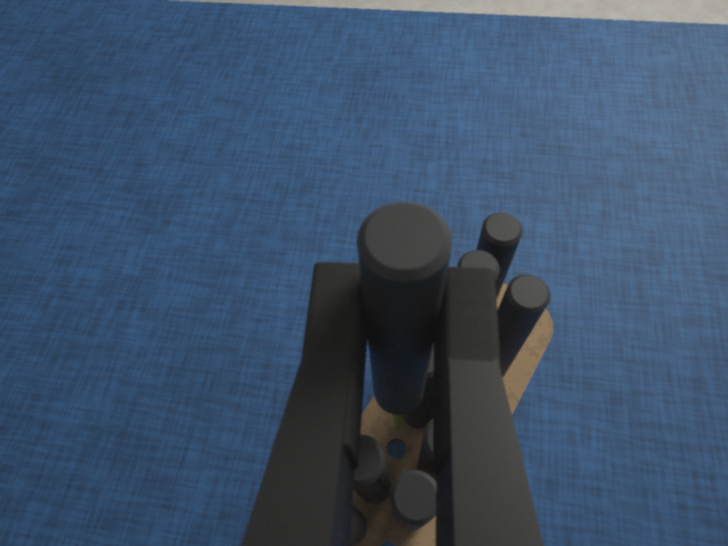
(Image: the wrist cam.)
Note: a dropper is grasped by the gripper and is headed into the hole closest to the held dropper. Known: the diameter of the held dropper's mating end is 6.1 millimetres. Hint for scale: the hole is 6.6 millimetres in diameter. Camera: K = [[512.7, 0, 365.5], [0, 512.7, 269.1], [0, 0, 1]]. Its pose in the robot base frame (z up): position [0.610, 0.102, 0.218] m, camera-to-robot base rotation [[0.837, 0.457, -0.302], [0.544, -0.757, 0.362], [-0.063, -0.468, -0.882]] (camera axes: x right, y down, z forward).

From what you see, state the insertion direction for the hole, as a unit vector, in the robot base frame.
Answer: [0.00, 0.00, -1.00]
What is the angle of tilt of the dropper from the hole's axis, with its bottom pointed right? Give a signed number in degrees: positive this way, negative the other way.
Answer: -1
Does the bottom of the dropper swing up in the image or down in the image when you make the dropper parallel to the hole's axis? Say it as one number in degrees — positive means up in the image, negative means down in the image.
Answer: +1
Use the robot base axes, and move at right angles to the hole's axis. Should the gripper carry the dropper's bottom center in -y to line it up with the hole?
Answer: Yes
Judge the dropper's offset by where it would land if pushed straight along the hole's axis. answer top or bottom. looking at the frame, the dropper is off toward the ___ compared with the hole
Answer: top
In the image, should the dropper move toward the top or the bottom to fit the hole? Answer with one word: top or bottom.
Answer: bottom
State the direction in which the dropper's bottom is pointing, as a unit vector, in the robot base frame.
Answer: [0.00, -0.03, -1.00]
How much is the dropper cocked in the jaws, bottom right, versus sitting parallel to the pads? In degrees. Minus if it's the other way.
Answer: 0
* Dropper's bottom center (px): [396, 428]
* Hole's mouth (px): [396, 448]
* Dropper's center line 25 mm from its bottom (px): [397, 406]
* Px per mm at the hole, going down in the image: 3.1
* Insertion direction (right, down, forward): [0.06, 0.47, 0.88]
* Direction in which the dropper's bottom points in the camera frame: [0.04, 0.49, 0.87]
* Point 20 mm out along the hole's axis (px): [395, 437]
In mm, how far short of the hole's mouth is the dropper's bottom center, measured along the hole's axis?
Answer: Hard to tell when looking along the axis: roughly 14 to 33 mm. A side view would help.
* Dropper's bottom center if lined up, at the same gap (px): [395, 431]
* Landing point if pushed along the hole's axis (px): [397, 446]
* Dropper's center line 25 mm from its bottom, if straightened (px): [395, 408]
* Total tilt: 2 degrees
